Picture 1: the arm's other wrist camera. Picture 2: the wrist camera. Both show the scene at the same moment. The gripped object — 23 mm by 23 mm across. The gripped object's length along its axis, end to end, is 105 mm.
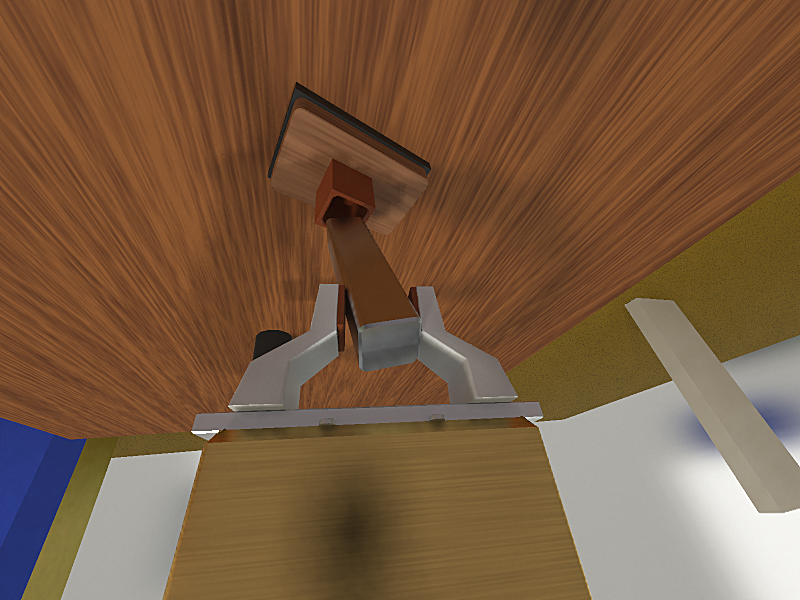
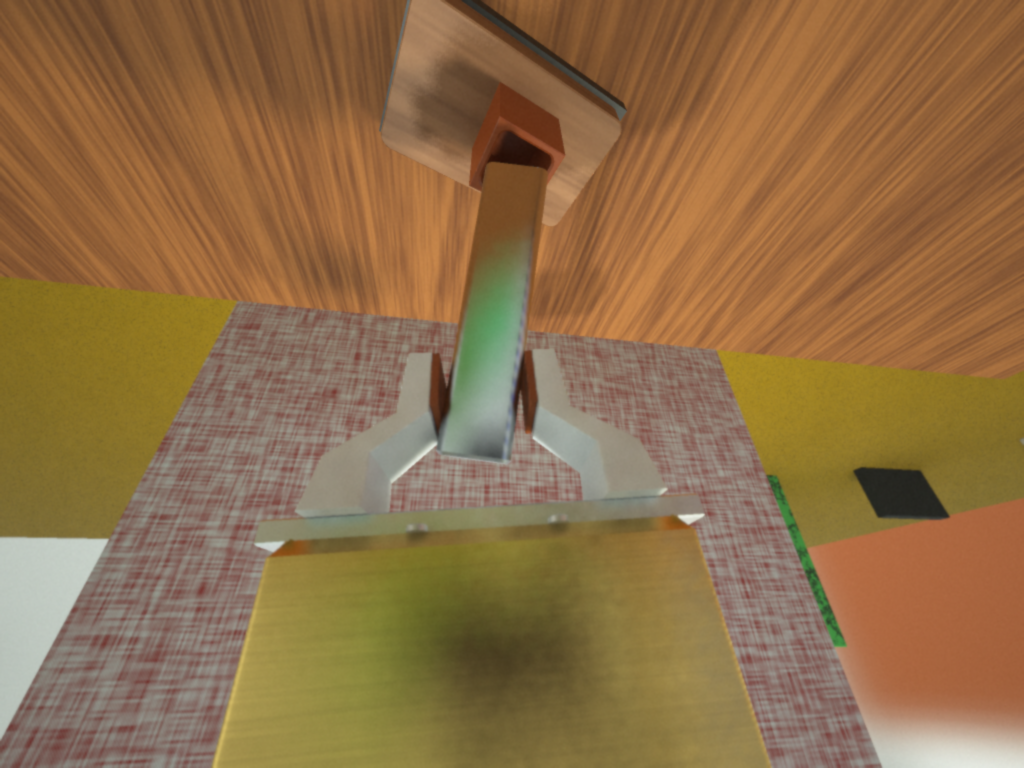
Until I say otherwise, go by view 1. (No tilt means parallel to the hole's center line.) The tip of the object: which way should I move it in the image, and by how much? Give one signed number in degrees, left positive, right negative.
-8°
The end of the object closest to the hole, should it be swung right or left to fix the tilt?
It should be swung right.
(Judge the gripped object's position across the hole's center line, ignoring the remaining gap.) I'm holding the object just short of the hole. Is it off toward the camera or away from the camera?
It's off away from the camera.
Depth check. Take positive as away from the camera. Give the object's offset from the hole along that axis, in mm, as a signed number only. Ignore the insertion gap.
+2.1
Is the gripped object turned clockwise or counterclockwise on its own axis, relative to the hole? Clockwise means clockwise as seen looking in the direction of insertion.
Counterclockwise
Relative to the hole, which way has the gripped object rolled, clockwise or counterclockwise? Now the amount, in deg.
Counterclockwise, 26 degrees
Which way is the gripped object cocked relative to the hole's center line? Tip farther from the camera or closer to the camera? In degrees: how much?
Farther, 21 degrees
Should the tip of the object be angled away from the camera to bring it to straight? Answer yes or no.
no
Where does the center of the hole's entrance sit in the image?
[344, 216]
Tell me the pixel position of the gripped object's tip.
[345, 235]
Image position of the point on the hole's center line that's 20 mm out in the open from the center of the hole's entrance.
[345, 238]
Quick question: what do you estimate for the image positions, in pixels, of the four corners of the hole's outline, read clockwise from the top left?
[335, 195], [369, 210], [353, 234], [320, 222]
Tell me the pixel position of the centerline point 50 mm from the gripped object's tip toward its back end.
[361, 273]
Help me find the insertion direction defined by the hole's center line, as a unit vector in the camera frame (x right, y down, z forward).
[-0.13, -0.84, 0.53]
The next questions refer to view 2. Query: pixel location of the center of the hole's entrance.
[515, 171]
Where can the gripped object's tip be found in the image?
[516, 186]
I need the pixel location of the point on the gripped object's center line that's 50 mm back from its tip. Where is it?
[498, 304]
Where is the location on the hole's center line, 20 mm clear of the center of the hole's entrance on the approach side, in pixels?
[516, 198]
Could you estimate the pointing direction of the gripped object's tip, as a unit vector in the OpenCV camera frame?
[0.13, -0.97, 0.22]
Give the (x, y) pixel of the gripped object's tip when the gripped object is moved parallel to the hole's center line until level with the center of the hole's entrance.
[515, 166]
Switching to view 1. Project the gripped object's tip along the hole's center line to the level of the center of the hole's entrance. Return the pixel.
[344, 219]
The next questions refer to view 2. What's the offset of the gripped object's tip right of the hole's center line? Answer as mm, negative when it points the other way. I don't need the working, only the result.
+0.2
